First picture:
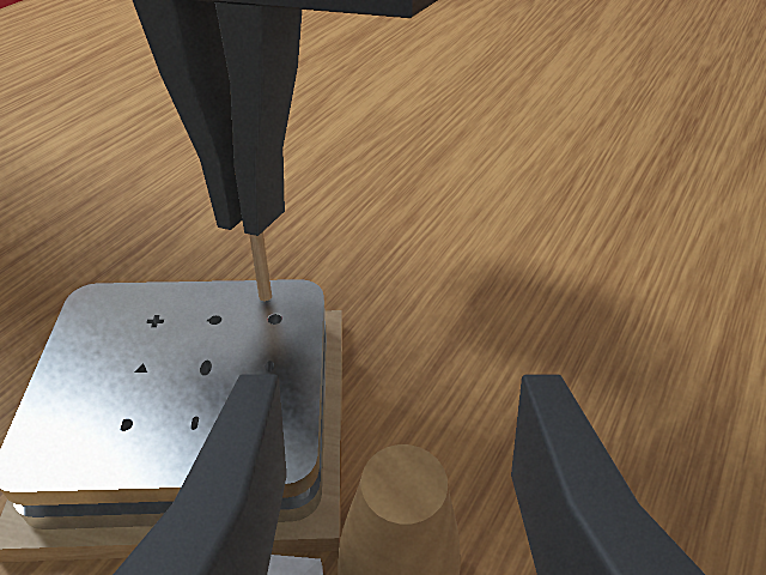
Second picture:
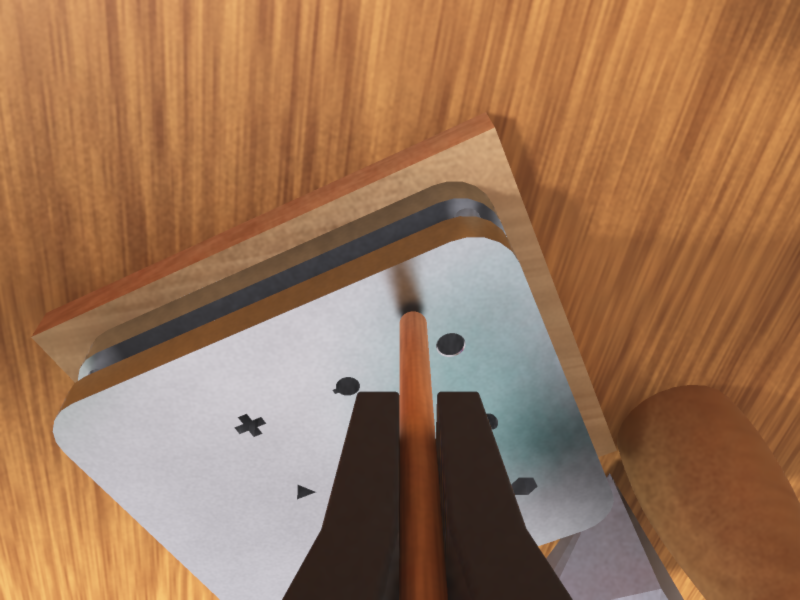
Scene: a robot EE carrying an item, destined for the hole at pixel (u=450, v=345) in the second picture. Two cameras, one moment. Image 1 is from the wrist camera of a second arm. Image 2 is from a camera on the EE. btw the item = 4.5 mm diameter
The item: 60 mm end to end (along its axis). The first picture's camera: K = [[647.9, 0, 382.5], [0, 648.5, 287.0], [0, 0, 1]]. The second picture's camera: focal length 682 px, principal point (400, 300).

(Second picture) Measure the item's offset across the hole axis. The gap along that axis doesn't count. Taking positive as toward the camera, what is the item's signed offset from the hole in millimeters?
+7.4 mm

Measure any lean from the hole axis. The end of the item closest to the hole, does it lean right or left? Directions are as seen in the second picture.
It leans right.

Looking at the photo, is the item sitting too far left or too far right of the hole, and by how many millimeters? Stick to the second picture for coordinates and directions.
Too far left, 5.5 mm

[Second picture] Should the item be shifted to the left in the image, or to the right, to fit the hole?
It should be shifted to the right.

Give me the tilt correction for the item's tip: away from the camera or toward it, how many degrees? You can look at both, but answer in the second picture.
Toward the camera, 8.6°
